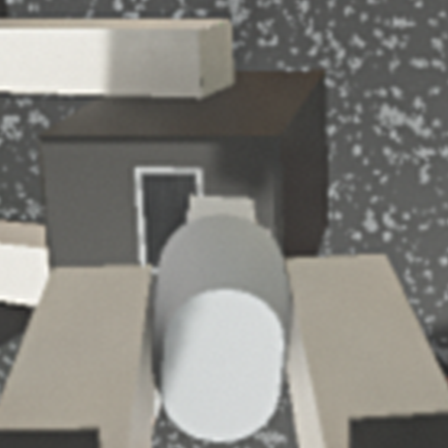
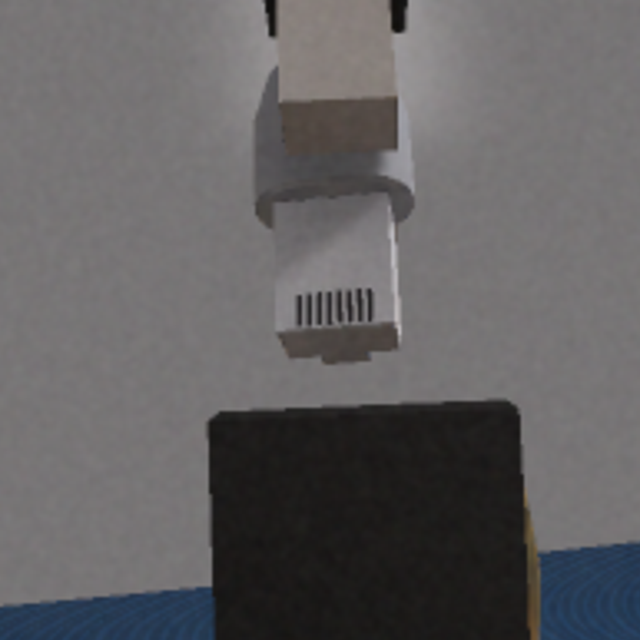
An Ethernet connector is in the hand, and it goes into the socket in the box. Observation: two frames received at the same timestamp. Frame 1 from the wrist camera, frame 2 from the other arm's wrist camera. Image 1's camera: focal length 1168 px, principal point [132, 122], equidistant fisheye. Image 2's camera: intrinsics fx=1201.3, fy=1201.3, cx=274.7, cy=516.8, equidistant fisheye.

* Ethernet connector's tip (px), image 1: [217, 248]
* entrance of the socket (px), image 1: [170, 221]
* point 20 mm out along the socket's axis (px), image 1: [123, 276]
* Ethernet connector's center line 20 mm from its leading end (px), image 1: [220, 314]
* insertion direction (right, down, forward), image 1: [0.27, -0.20, 0.94]
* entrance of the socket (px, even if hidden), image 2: [342, 432]
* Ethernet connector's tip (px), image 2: [340, 342]
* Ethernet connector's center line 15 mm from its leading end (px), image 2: [334, 211]
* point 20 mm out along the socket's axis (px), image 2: [332, 221]
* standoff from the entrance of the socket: 9.9 mm
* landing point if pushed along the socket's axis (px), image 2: [344, 442]
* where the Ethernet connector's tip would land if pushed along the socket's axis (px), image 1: [234, 222]
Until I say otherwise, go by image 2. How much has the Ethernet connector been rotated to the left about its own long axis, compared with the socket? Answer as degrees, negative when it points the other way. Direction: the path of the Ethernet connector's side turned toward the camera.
6
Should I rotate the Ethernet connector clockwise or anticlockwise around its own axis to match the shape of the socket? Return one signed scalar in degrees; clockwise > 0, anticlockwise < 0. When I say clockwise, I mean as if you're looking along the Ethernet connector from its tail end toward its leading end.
-6
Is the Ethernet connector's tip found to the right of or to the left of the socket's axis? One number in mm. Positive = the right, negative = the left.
0.1
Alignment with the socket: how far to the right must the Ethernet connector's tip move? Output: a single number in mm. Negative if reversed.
-0.1
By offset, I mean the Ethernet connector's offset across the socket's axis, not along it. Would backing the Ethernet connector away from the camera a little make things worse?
Yes
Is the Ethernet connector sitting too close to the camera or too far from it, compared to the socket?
Too far
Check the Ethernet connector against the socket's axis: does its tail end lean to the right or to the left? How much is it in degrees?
0 degrees
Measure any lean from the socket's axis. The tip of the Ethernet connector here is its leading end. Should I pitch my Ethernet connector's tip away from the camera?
Yes.
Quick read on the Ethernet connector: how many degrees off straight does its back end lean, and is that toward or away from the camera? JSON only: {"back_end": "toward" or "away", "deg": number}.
{"back_end": "away", "deg": 12}
